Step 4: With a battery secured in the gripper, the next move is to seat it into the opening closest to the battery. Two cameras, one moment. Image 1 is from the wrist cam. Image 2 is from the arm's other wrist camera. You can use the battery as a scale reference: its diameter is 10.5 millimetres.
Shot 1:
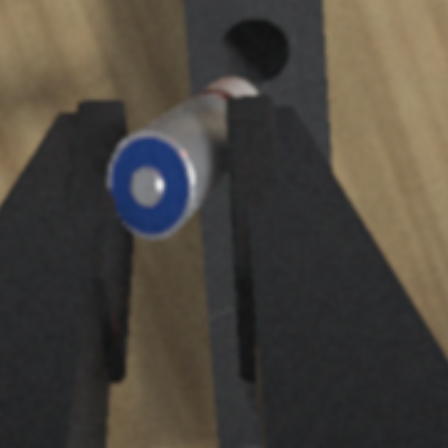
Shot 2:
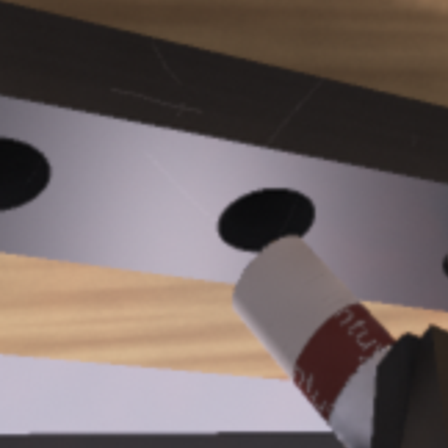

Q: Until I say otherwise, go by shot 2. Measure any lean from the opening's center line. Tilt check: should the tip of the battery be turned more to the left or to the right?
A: right
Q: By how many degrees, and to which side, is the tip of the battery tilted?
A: 31.1° to the left
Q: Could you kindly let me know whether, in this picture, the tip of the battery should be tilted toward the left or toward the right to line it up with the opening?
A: The tip should be tilted toward the right.
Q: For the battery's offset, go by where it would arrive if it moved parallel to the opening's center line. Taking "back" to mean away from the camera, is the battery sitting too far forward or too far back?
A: too far forward
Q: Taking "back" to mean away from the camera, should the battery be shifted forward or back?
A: back
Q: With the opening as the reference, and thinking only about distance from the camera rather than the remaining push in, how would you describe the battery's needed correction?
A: Further from the camera
